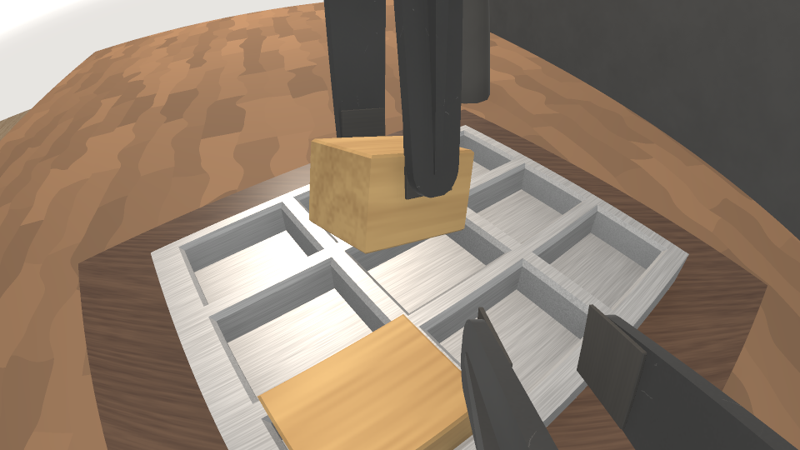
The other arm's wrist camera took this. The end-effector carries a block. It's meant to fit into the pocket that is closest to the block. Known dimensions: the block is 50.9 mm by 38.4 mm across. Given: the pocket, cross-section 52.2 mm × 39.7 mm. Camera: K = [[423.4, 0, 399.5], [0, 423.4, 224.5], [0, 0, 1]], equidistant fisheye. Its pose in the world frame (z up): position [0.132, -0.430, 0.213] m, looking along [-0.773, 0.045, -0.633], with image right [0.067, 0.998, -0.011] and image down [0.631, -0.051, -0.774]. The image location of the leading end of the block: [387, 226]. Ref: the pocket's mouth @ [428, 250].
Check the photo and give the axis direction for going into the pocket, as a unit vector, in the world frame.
[0.00, 0.00, -1.00]
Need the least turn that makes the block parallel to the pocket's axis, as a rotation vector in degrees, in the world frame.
[7, 20, 0]
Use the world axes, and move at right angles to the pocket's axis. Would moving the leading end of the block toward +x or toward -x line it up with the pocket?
+x
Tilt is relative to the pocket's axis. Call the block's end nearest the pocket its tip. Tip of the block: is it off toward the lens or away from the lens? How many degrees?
Toward the lens, 20°
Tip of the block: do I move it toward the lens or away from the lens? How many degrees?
Away from the lens, 20°
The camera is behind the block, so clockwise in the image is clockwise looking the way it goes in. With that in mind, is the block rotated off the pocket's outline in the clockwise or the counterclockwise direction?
It's rotated off in the counterclockwise direction.
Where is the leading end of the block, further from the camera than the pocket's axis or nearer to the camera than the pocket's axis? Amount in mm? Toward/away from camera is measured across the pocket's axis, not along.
further, 3 mm
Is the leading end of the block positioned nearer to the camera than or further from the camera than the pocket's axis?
further
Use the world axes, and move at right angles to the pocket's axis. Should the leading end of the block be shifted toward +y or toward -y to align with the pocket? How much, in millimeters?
+y, 17 mm
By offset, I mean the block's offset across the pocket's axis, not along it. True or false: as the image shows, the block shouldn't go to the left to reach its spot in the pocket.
True
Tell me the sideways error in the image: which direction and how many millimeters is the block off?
Left, 17 mm
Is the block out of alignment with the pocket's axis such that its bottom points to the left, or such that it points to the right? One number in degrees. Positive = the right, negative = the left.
-5
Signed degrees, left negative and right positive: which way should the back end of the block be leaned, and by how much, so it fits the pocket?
-5°
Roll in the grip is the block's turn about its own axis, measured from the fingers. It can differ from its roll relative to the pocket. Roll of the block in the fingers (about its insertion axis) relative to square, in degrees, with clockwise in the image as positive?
-4°
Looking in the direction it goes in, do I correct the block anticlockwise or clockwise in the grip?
clockwise
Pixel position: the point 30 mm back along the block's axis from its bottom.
[393, 153]
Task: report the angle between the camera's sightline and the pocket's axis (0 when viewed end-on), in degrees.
47 degrees
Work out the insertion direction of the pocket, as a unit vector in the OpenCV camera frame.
[0.01, 0.77, 0.63]
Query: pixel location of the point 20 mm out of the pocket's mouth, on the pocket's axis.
[430, 212]
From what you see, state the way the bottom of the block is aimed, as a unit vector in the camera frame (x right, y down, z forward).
[-0.08, 0.94, 0.32]
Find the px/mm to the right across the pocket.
2.4
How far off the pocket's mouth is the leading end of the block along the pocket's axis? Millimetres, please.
11 mm
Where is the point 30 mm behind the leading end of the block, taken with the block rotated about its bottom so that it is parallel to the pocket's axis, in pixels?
[385, 162]
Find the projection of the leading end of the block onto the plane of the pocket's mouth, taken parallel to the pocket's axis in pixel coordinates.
[388, 246]
